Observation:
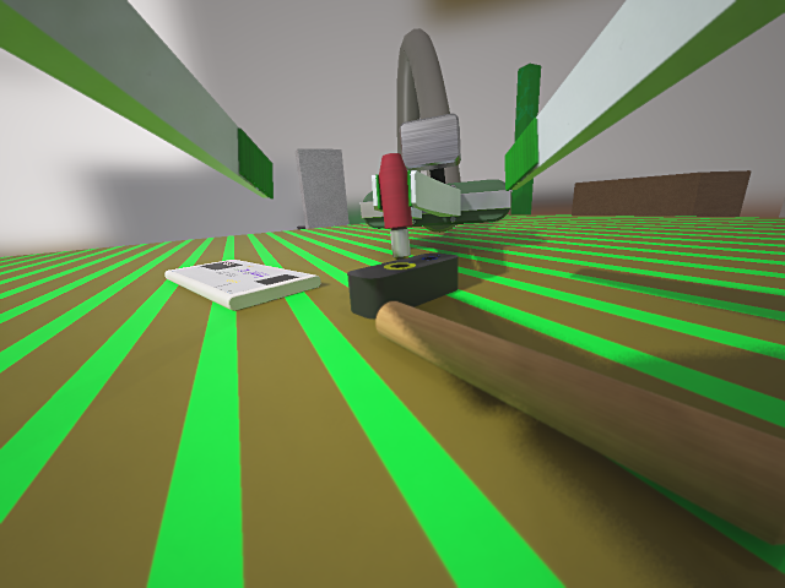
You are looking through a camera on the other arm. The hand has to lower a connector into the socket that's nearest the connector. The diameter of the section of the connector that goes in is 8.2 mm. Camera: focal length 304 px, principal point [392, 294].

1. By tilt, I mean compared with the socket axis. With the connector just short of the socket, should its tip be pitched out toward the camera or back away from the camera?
Back away from the camera
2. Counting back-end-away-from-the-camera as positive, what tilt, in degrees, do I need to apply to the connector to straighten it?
-7 degrees
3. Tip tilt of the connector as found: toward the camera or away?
As found, the tip is tilted 7° toward the camera.
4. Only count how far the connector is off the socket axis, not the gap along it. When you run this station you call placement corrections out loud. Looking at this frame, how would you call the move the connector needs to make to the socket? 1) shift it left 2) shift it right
1
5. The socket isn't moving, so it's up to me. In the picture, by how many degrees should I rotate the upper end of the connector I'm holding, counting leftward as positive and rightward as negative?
-3°
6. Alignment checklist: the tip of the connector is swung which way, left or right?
right
